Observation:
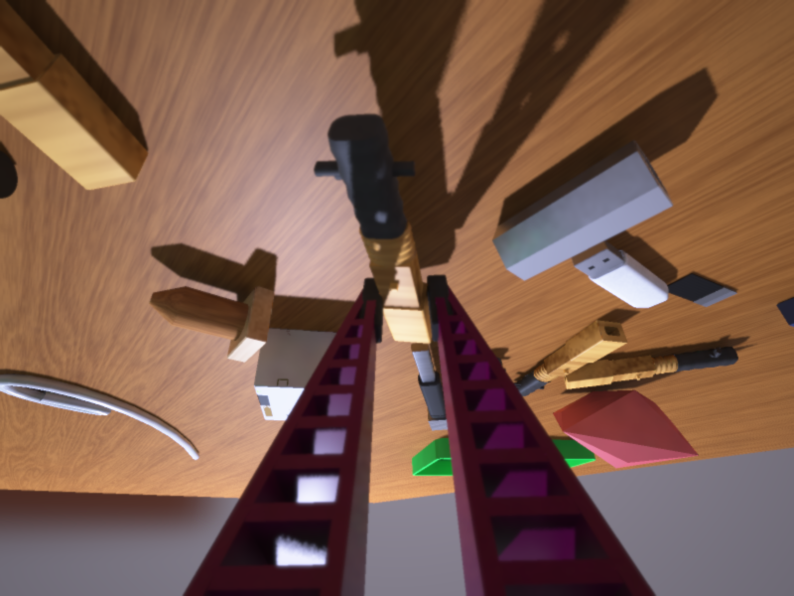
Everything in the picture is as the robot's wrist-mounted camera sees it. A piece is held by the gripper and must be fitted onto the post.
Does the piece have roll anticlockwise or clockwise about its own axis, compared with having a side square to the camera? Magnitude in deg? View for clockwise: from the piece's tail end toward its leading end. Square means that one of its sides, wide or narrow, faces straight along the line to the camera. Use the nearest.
clockwise, 22.6 deg
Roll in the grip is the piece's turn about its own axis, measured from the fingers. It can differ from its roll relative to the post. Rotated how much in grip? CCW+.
-10.5°
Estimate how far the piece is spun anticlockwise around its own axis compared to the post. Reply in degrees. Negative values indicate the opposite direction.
-10.9
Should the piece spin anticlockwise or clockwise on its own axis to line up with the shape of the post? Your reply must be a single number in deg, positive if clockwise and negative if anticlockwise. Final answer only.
-10.9
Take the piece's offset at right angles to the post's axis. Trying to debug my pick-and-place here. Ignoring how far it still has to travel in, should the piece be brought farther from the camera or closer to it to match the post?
Farther
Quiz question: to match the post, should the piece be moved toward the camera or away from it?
Away from it
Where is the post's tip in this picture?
(419,346)
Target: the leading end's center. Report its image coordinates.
(414,329)
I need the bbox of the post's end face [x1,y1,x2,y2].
[410, 341, 428, 352]
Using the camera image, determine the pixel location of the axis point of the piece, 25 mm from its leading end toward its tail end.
(403,294)
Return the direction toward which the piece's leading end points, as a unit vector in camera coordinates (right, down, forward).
[0.17, 0.52, 0.84]
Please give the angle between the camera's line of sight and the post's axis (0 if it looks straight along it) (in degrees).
25.1 deg
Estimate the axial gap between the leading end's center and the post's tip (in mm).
20.5 mm
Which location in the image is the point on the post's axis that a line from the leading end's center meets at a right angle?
(413,324)
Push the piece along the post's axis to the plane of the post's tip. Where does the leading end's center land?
(420,351)
